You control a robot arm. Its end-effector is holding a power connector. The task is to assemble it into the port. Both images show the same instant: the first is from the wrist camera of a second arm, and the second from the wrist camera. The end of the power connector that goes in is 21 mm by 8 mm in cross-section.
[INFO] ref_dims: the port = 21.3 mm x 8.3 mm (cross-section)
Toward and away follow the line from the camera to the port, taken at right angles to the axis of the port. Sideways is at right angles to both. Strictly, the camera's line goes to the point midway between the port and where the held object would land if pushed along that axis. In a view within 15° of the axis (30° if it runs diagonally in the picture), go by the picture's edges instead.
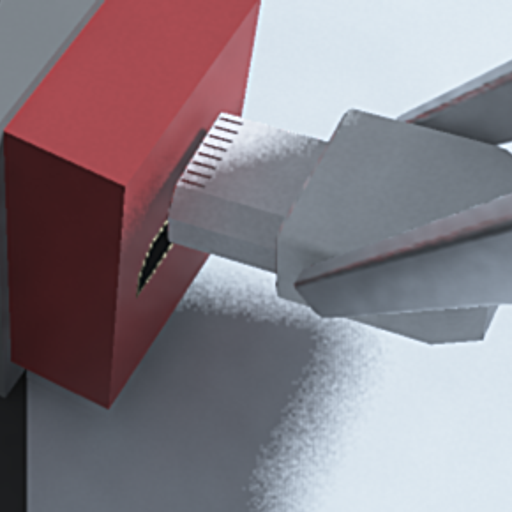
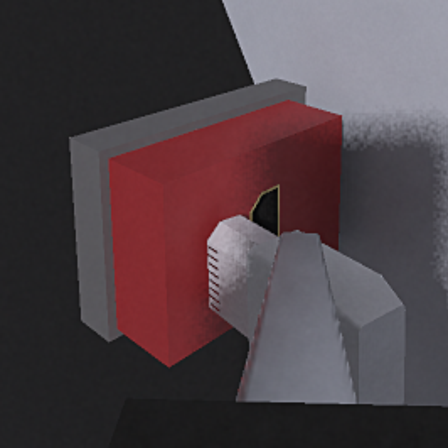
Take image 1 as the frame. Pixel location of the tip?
(198, 168)
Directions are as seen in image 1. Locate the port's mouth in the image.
(173, 226)
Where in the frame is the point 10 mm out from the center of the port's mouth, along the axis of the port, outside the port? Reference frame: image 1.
(233, 254)
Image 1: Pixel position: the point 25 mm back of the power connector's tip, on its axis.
(368, 217)
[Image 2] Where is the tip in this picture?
(224, 267)
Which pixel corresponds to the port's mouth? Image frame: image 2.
(264, 237)
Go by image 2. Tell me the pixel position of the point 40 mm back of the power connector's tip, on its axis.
(361, 362)
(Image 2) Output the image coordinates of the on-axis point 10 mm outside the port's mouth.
(297, 253)
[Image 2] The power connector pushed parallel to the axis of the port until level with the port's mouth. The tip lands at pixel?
(215, 262)
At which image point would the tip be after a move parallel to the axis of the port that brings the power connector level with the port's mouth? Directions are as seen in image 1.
(181, 161)
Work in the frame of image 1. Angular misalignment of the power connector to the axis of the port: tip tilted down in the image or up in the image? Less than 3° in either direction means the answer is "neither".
Down
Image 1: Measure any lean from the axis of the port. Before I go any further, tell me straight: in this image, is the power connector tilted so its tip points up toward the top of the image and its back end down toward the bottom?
No
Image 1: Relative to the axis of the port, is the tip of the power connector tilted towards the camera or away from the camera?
Away
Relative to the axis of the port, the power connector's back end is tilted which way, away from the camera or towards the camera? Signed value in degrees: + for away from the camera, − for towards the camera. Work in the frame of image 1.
-5
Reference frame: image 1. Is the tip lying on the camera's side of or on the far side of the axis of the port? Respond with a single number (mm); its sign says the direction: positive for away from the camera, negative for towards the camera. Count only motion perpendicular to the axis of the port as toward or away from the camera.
-11.6
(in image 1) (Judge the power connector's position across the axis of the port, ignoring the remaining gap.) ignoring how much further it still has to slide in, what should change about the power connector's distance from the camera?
make it farther
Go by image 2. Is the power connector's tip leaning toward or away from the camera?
It's leaning away from the camera.
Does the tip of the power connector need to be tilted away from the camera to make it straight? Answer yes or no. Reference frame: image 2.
no
